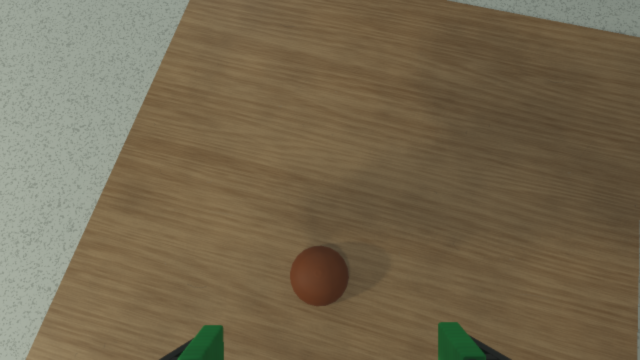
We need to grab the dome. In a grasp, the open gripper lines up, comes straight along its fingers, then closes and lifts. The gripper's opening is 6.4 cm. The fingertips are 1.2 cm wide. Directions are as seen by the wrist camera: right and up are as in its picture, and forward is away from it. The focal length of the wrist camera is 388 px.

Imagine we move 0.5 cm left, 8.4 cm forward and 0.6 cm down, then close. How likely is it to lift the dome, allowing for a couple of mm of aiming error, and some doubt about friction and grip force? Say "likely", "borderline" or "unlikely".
unlikely
